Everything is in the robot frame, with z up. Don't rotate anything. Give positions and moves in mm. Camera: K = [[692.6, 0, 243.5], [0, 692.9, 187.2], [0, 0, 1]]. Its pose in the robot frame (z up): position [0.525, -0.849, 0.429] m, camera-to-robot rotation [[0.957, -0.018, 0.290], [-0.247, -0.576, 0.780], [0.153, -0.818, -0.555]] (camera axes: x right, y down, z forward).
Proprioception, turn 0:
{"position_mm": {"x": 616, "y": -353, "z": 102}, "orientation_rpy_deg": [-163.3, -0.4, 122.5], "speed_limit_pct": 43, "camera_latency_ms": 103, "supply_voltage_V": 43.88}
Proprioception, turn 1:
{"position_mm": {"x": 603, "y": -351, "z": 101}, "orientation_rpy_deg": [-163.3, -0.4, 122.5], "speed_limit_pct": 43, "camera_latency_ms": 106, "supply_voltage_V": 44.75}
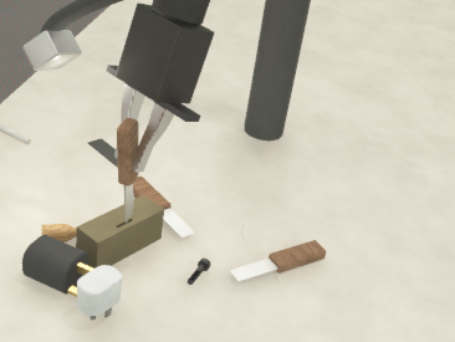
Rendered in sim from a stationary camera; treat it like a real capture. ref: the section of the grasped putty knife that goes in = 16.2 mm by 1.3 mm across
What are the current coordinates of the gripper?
{"x": 603, "y": -351, "z": 101}

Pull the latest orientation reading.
[-163.3, -0.4, 122.5]

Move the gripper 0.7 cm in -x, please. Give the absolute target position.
{"x": 596, "y": -351, "z": 101}

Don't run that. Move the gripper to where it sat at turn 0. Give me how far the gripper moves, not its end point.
{"x": 13, "y": -2, "z": 1}
